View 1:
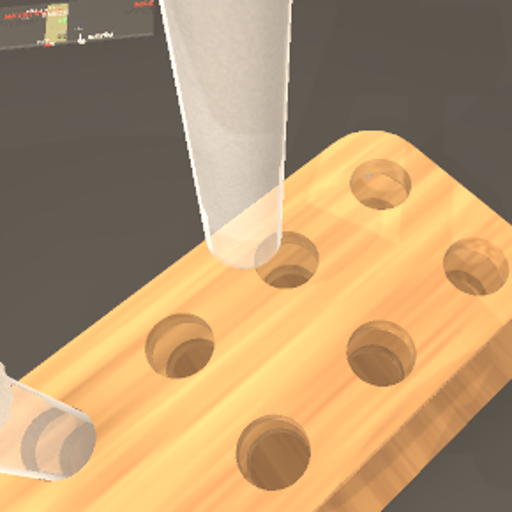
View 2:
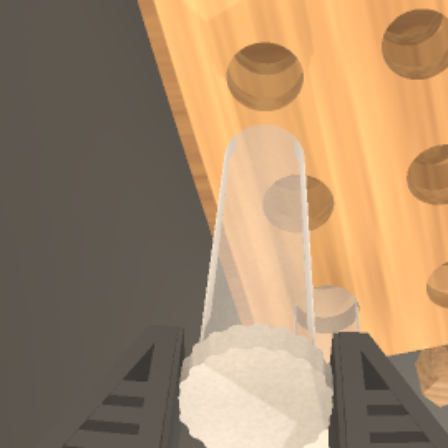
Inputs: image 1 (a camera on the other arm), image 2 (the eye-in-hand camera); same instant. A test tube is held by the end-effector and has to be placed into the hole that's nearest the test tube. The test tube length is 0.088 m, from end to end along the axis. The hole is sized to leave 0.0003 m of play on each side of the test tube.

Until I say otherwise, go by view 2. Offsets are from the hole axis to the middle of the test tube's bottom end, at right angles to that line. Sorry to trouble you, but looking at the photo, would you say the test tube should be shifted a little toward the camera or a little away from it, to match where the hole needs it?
toward
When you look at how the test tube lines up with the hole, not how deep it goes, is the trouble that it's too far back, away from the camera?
Yes
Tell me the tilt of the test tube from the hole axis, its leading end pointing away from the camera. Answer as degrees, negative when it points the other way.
6
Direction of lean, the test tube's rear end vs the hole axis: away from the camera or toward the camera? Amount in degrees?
Toward, 6°
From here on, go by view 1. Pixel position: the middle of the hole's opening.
(286, 259)
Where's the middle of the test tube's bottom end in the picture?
(244, 238)
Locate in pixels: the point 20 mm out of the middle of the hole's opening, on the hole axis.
(282, 222)
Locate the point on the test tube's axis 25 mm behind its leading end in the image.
(239, 173)
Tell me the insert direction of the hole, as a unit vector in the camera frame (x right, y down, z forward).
[0.00, 0.35, 0.94]
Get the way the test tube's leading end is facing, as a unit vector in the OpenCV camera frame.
[-0.09, 0.39, 0.92]
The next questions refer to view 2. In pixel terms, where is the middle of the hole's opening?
(264, 77)
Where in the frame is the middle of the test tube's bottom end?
(264, 159)
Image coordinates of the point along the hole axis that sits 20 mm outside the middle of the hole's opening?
(263, 115)
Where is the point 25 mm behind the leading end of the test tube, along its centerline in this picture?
(262, 209)
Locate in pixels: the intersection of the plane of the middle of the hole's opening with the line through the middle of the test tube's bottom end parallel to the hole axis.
(265, 115)
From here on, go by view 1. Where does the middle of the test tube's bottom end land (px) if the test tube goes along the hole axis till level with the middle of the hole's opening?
(253, 276)
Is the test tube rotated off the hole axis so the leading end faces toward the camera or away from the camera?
Toward
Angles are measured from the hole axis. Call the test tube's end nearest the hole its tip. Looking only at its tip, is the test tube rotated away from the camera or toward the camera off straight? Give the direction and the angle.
Toward the camera, 2°
